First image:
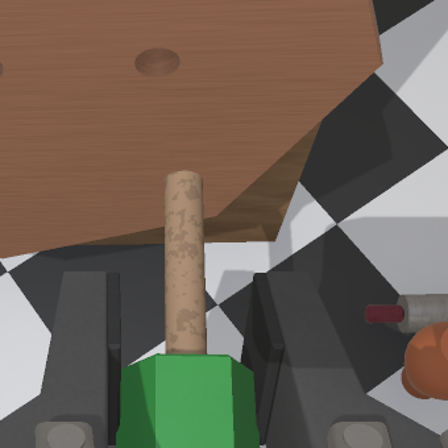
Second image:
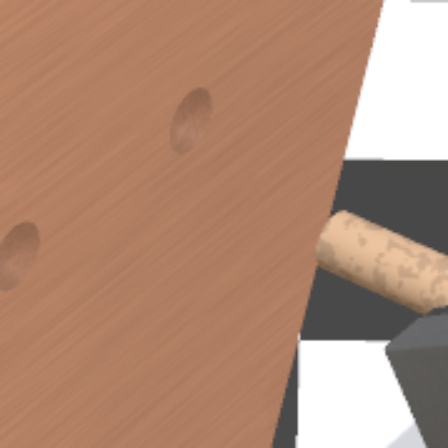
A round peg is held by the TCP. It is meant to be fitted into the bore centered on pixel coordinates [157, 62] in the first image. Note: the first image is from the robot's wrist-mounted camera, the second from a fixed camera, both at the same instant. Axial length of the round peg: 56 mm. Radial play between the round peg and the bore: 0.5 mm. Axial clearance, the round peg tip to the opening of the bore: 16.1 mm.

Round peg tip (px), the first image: [183, 180]
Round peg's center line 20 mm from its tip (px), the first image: [185, 286]
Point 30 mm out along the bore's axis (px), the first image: [161, 223]
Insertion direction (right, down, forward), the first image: [0.00, -0.94, 0.33]
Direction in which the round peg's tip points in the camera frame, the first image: [0.02, -0.94, 0.33]
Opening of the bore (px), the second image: [190, 121]
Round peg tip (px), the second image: [334, 239]
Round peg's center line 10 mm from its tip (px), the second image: [409, 273]
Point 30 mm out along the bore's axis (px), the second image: [420, 218]
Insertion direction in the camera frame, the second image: [-0.82, -0.37, 0.44]
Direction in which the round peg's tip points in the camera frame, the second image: [-0.81, -0.38, 0.46]
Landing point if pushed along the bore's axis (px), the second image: [215, 188]
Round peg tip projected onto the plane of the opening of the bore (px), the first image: [180, 102]

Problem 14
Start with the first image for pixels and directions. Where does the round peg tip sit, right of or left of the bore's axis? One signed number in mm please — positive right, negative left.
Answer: 3.8

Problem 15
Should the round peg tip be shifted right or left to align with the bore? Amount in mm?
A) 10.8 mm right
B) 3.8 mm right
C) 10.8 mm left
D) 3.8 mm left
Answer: D

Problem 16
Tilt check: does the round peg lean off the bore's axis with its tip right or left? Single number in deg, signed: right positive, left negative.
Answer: 1

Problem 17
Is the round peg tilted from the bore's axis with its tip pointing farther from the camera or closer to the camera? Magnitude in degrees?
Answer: 0 deg

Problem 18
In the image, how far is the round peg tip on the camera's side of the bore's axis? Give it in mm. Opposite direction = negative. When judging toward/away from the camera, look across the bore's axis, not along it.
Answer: -11.8

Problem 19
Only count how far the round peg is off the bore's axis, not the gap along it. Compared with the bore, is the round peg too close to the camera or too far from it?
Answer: Too far

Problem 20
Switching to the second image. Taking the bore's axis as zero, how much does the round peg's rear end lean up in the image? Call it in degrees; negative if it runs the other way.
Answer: -1

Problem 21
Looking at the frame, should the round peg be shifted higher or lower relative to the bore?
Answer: Higher

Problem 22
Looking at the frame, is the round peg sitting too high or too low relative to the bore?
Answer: Too low
